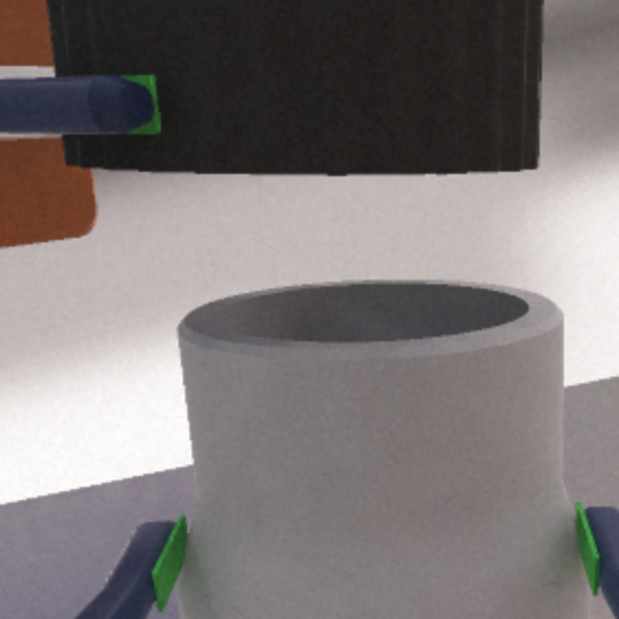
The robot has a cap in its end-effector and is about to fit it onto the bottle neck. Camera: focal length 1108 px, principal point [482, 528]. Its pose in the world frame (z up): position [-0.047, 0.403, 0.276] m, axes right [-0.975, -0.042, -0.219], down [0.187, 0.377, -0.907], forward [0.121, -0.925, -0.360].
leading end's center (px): [308, 164]
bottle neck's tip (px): [372, 308]
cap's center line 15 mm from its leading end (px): [302, 12]
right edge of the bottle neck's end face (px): [553, 301]
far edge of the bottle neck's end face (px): [367, 280]
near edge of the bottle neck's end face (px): [380, 348]
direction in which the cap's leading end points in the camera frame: [-0.01, 0.94, 0.35]
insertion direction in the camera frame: [0.02, 0.93, 0.37]
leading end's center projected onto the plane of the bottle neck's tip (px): [319, 310]
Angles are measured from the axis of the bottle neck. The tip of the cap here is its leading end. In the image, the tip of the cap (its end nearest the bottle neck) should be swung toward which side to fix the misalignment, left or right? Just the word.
right
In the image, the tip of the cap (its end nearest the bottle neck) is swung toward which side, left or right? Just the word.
left
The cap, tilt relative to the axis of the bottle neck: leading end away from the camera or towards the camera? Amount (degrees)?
towards, 1°
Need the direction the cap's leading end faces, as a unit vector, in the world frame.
[0.23, 0.03, -0.97]
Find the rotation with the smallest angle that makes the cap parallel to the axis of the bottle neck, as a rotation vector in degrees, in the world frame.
[-1, 2, 0]
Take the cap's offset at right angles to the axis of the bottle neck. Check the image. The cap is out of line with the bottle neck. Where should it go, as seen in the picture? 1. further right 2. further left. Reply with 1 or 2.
1
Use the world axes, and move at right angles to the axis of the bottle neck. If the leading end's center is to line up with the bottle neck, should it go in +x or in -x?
-x
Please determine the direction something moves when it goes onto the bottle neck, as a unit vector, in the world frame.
[0.20, 0.01, -0.98]
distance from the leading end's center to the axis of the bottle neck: 6.1 mm
